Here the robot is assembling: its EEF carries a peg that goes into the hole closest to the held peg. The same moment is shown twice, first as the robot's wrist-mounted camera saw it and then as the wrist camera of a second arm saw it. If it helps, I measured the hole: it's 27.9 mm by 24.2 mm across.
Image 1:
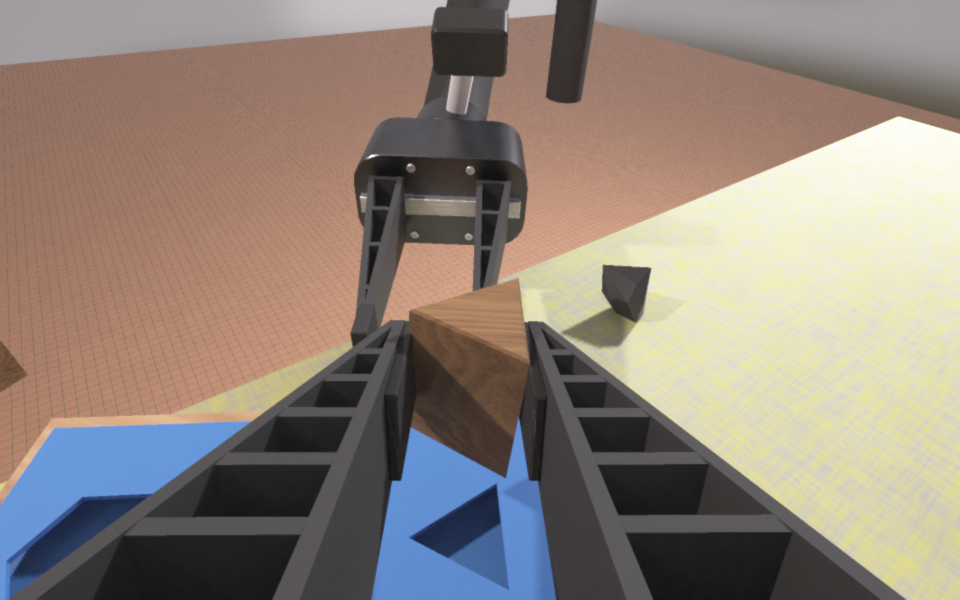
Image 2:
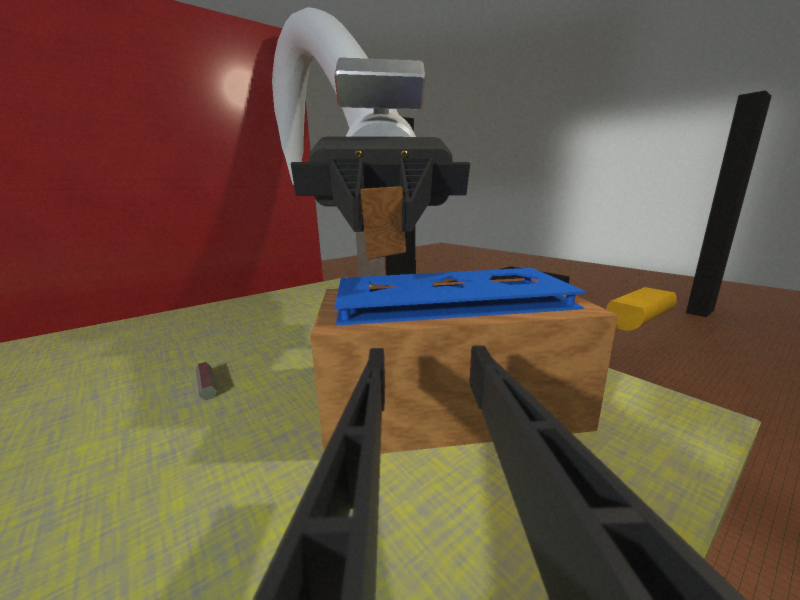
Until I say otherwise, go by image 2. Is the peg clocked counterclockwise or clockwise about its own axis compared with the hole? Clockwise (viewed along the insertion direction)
Clockwise
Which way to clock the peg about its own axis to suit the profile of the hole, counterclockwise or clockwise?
Counterclockwise
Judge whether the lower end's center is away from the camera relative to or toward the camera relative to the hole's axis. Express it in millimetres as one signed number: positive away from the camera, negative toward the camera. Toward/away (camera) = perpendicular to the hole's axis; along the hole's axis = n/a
-14.8
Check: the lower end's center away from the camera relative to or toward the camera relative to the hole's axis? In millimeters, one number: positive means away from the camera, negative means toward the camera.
-14.8
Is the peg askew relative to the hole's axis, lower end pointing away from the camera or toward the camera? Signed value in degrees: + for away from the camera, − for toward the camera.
0.7
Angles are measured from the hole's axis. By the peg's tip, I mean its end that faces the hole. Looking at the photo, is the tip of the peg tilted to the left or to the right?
To the right.
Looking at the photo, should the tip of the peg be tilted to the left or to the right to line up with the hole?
To the left.
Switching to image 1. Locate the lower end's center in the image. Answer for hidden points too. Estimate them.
x=471, y=430
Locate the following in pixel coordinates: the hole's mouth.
x=471, y=533
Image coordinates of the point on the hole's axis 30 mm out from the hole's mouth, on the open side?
x=476, y=469
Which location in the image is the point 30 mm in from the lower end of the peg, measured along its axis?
x=482, y=343
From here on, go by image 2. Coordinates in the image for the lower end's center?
x=380, y=254
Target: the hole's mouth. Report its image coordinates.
x=381, y=285
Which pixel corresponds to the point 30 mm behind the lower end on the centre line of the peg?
x=376, y=203
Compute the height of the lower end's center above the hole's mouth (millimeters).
23.6 mm
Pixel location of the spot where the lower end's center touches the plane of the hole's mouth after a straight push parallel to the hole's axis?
x=382, y=291
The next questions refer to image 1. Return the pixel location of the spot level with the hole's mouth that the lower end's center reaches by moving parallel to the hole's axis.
x=468, y=481
